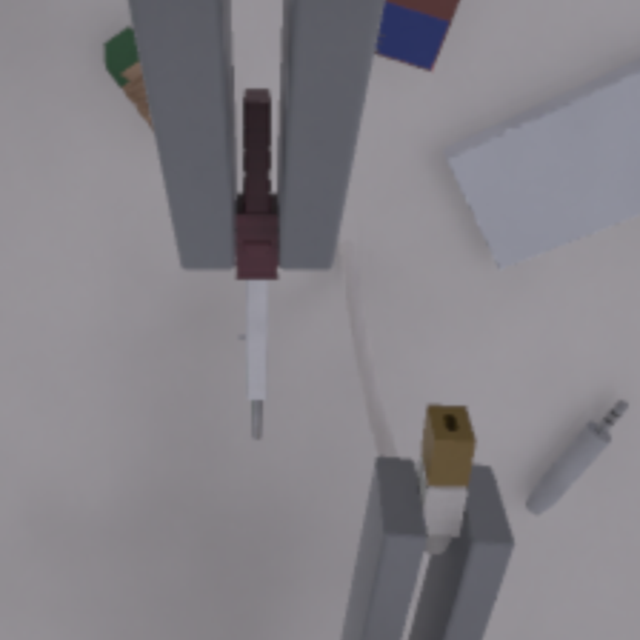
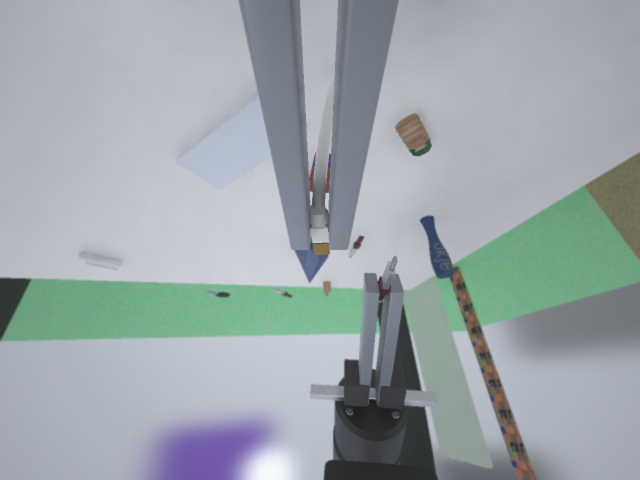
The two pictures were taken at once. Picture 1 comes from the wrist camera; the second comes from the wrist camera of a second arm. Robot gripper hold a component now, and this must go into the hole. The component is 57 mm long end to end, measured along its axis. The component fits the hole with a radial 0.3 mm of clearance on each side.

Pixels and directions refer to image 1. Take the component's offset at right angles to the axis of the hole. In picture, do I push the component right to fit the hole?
Yes
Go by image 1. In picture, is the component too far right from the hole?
No
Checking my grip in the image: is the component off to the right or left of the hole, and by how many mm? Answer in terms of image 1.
Left, 32.7 mm
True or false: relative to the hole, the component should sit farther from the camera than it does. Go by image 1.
True
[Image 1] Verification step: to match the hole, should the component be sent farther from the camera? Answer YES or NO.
YES
